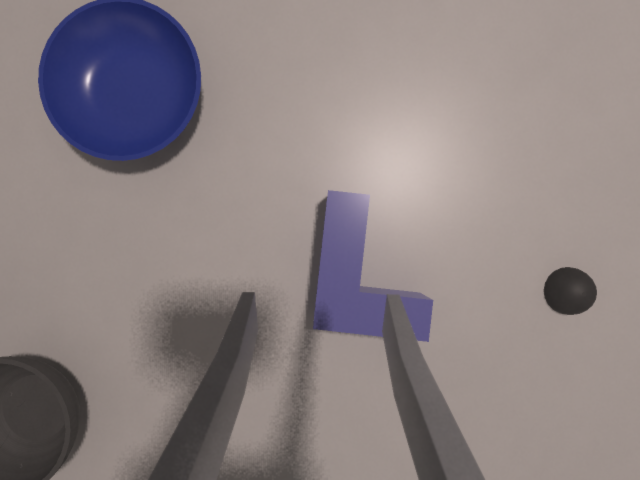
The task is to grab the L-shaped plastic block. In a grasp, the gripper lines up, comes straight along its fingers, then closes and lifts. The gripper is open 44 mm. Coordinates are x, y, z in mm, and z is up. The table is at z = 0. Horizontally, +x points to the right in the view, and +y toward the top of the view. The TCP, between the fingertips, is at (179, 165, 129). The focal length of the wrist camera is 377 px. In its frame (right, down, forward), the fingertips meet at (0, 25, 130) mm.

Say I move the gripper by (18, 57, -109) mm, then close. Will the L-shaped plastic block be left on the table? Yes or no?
No

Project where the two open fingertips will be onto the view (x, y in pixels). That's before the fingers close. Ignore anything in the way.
(313, 186) and (383, 187)
